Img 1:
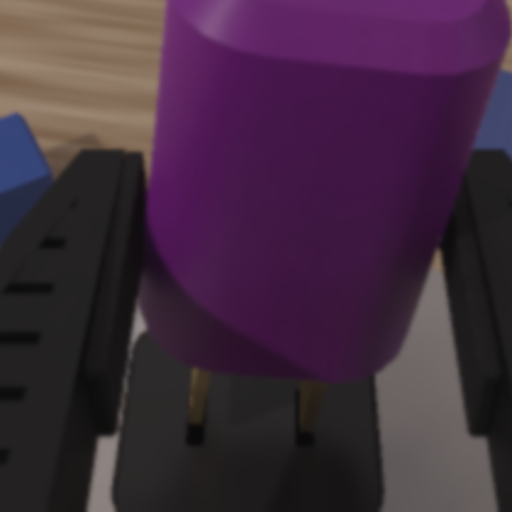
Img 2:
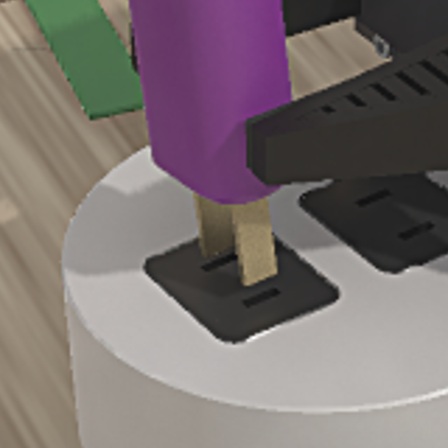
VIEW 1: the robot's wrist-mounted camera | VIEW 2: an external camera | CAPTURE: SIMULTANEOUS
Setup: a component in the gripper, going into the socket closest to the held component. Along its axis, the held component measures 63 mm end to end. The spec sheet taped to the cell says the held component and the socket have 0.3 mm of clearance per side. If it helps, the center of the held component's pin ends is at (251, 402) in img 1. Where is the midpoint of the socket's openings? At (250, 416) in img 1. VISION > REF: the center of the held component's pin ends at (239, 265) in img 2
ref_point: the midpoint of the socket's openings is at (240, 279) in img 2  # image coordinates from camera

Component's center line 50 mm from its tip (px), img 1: (320, 83)
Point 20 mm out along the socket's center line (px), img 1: (252, 312)
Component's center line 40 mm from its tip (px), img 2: (211, 56)
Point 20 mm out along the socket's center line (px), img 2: (234, 183)
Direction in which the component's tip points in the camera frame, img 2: [0.13, 0.87, 0.47]
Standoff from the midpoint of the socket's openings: 2.9 mm
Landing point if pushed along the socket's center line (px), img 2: (240, 279)
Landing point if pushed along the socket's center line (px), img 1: (251, 416)

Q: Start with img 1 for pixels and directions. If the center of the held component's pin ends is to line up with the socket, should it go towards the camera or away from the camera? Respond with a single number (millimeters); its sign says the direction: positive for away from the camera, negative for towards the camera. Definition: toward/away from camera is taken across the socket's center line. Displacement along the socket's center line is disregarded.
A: 0.0

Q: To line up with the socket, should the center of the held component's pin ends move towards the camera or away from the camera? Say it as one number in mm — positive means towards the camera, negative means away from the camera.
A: 0.0

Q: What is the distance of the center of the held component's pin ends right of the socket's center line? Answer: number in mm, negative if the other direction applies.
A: 0.1

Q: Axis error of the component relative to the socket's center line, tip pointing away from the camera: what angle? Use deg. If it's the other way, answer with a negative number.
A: 0

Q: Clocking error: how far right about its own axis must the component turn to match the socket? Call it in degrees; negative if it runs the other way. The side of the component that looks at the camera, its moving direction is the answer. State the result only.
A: 0

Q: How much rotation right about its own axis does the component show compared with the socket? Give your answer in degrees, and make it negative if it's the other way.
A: 0

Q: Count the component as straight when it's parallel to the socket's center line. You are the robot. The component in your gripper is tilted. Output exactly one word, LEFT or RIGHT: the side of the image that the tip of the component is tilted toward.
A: LEFT

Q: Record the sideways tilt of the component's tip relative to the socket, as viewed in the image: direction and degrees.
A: Left, 7°

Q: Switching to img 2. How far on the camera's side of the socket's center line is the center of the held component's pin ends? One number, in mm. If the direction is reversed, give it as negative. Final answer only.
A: -0.1

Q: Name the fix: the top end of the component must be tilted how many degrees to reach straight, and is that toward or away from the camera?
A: 5 degrees toward the camera
